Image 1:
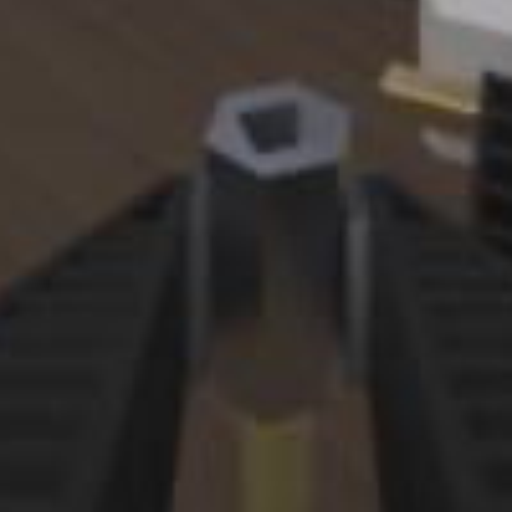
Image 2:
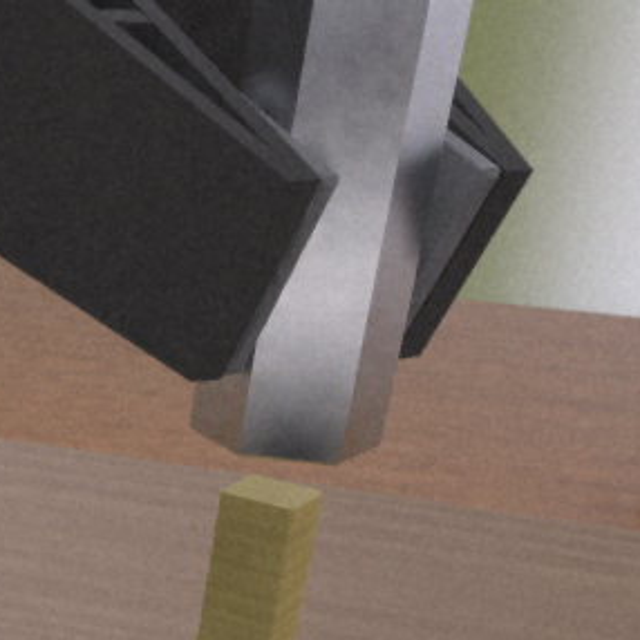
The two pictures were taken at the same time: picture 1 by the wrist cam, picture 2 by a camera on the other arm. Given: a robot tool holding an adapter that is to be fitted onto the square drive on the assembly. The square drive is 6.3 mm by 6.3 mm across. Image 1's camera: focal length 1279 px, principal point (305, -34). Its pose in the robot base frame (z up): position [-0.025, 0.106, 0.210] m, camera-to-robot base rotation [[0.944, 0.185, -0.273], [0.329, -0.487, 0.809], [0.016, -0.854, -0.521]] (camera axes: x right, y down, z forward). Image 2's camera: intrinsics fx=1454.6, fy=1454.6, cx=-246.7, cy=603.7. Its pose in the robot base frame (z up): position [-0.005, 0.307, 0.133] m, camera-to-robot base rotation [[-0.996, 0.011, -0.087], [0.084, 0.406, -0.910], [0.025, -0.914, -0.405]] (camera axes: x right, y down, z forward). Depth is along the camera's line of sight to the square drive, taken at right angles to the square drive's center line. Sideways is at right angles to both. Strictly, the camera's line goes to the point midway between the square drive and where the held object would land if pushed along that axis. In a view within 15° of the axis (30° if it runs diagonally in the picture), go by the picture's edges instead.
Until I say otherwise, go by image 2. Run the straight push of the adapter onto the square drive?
No. Twist the adapter 3.9° anticlockwise, as seen from its back end. Then slide it straight on.
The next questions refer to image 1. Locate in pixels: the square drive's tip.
(277, 401)
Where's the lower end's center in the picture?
(277, 373)
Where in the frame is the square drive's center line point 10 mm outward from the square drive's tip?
(277, 339)
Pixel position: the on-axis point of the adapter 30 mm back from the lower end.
(278, 162)
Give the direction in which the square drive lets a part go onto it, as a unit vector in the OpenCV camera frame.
[-0.02, 0.85, 0.52]
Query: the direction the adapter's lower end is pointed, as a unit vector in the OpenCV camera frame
[-0.02, 0.85, 0.52]
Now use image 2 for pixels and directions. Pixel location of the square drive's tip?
(272, 491)
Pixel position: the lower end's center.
(282, 438)
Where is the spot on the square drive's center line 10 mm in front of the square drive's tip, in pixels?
(293, 373)
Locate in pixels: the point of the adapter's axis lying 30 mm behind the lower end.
(353, 43)
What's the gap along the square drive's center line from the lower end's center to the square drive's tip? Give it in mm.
4.6 mm
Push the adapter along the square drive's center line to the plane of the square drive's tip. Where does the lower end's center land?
(273, 491)
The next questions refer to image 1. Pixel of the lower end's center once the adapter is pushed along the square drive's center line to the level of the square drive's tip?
(277, 401)
